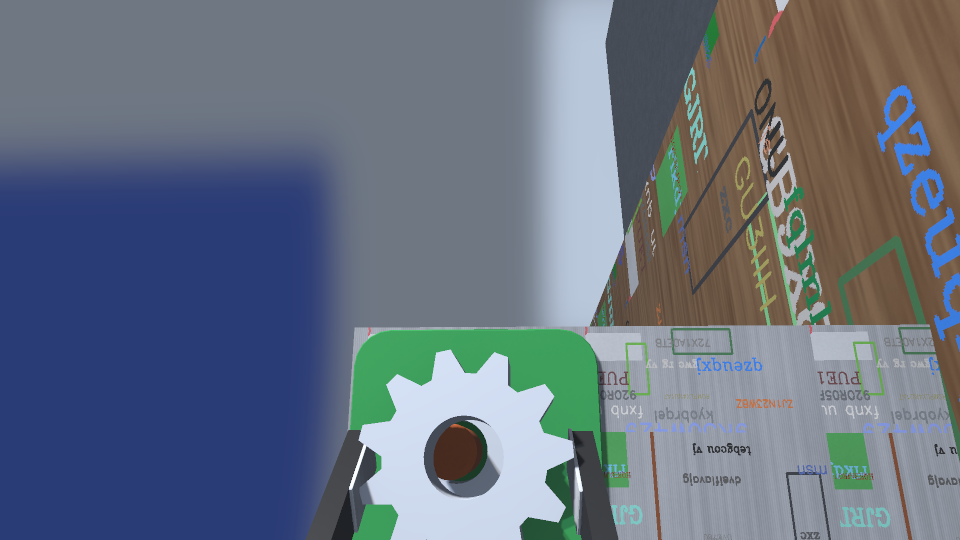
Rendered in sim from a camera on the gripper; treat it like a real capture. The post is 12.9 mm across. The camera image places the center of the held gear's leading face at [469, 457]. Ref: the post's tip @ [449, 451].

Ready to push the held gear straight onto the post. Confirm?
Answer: Not yet. Swing the held gear's tail end 2° right, pivoting on its leading end. Move the held gear 5.1 mm left and 1.3 mm up in the image. Then push it straight on.

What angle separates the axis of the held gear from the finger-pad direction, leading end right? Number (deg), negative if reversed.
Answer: 3

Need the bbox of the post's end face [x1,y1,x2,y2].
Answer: [428, 430, 469, 473]

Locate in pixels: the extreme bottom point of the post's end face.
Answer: [448, 473]

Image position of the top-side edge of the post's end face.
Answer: [449, 429]

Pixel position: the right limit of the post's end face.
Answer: [470, 451]

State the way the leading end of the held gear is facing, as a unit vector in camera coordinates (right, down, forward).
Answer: [0.09, 0.32, 0.95]

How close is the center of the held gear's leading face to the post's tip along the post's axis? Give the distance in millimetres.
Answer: Can't tell exactly from nearly end-on: probably 0 to 9 mm. A look from the side would settle it.

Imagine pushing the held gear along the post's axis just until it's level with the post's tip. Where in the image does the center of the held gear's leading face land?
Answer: [471, 457]

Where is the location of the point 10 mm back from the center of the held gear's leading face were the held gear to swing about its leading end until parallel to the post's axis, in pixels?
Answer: [466, 458]
